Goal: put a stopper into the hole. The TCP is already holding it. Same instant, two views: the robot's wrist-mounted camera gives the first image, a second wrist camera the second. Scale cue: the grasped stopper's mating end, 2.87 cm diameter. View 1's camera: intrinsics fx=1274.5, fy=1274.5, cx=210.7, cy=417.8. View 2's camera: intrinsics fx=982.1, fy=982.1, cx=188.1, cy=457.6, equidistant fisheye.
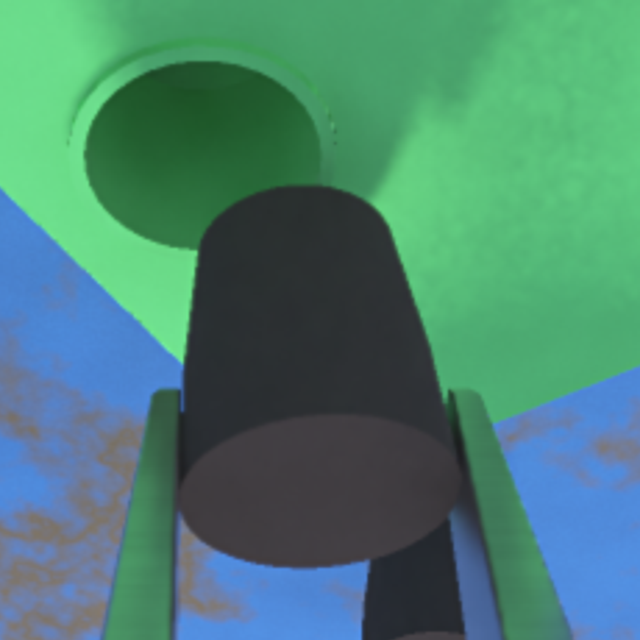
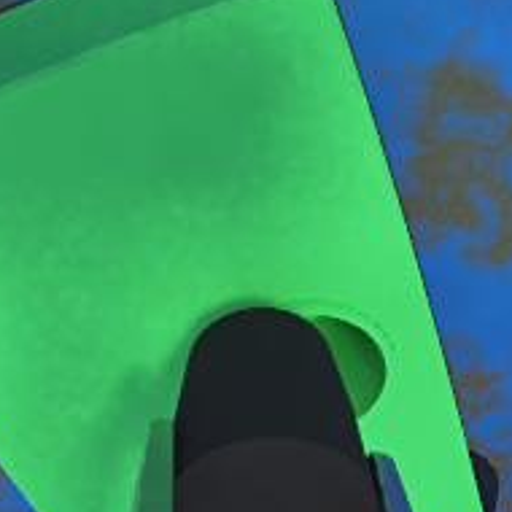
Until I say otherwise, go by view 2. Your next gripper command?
Swing the stopper's rear end 3.9° to the far side, pivoting on its leading end. Move the stopper 8 mm right and 11 mm to the far side. Then push it straight in.
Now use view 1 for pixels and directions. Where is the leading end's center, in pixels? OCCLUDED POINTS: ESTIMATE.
(295,257)
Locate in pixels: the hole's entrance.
(202,162)
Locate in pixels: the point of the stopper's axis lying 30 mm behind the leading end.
(315,456)
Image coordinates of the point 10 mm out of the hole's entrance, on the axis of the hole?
(203,215)
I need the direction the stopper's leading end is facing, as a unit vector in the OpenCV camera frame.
[-0.04, -0.81, 0.59]
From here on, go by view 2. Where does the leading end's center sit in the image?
(260,368)
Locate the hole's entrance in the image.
(306,378)
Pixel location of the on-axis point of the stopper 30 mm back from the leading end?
(268,492)
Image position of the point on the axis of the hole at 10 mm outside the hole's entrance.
(311,416)
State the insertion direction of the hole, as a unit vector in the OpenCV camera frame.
[0.00, -0.72, 0.70]
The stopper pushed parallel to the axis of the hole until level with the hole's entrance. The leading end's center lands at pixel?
(257,335)
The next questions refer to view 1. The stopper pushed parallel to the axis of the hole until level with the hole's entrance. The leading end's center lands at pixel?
(291,209)
